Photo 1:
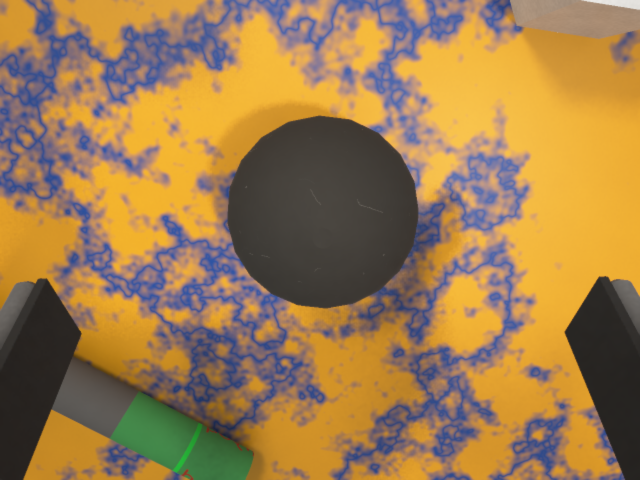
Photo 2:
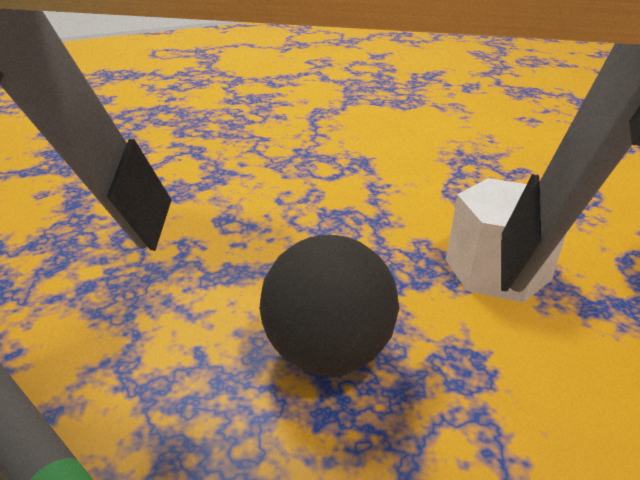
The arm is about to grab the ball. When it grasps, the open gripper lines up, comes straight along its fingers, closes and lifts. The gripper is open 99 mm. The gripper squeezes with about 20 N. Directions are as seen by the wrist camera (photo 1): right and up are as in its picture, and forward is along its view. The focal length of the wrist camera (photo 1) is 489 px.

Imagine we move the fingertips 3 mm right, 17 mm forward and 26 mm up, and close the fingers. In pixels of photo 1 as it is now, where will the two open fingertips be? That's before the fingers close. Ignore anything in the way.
[119, 180] and [554, 178]

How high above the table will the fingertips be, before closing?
33 mm

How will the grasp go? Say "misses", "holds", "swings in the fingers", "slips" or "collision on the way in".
holds
